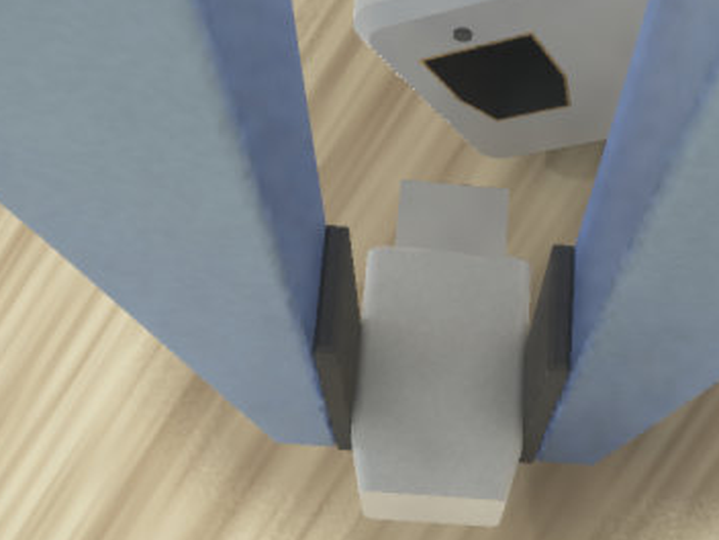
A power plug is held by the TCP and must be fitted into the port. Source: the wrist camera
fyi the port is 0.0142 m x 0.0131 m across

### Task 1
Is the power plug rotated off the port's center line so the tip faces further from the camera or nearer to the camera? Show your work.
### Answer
Tip at (453, 210)
30 mm back along its center line: (436, 452)
If it were straight, that would be at (438, 455)
The difference has a component of 2.4 px nearer to the camera
At about 1.94 px/mm, that's 2.4 / 1.94 = 1.2 mm
Its back end leans asin(1.2 / 30) = 2° that way, so its tip points further from the camera
Answer: further
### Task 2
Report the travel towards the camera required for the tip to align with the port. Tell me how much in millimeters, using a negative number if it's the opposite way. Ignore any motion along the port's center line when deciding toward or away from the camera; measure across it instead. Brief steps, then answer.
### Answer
Tip at (453, 210), port at (505, 81)
Gap along the axis ≈ 10.6 mm
Pushed straight in, it lands at (458, 130)
Its miss has a component of 51.6 px further from the camera
Scale that way ≈ 4.46 px/mm
Offset = 51.6 / 4.46 = 11.6 mm
Answer: 11.6
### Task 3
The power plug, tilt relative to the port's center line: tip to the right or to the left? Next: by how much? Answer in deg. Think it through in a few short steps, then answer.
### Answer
Tip at (453, 210)
30 mm back along its center line: (436, 452)
If it were straight, that would be at (438, 455)
The difference has a component of 1.8 px to the left
At about 8.88 px/mm, that's 1.8 / 8.88 = 0.2 mm
Its back end leans asin(0.2 / 30) = 0° that way
Answer: 0°
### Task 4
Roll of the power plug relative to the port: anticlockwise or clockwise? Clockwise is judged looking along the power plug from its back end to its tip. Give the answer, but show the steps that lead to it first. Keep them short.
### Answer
Across its tip, its midline runs from (401, 206) to (504, 215)
Matched to the port, that would run from (409, 218) to (499, 201)
So it's rolled about 31° clockwise
Answer: clockwise
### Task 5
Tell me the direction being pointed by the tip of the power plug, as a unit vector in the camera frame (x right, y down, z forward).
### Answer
[0.05, -0.96, 0.27]
